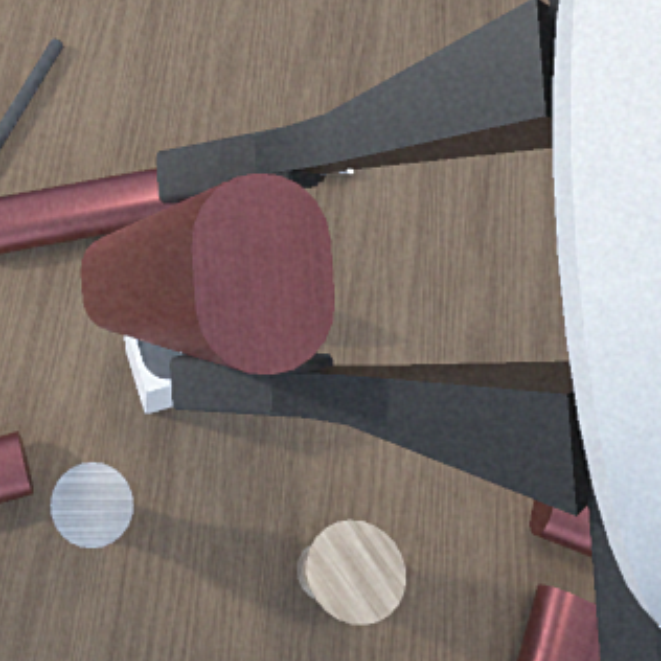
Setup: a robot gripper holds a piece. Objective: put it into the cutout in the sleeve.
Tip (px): (116, 283)
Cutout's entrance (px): (164, 345)
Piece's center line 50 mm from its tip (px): (155, 280)
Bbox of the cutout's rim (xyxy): [136, 311, 193, 379]
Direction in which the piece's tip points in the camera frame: [-0.16, 0.03, 0.99]
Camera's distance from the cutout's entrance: 31.2 cm
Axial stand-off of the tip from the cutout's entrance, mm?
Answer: Unclear from nearly end-on: probably 76 to 108 mm. A look from the side would settle it.
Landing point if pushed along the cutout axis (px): (122, 365)
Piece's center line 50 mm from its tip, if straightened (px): (110, 205)
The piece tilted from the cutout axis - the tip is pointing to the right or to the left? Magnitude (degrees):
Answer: Left, 11°
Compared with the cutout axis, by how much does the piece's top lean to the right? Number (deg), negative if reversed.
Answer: 11
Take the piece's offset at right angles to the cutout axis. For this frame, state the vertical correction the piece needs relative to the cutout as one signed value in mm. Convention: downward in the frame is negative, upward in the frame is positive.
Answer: +7.5 mm
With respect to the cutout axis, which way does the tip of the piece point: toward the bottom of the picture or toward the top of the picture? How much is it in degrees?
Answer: Up, 18°
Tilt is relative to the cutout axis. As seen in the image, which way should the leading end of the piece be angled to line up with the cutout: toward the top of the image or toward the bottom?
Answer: bottom
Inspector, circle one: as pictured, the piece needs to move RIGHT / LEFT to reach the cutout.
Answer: Right
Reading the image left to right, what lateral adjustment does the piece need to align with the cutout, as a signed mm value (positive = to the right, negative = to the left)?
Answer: +15.5 mm
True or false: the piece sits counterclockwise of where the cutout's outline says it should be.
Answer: False.
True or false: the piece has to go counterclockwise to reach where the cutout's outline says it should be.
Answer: True.
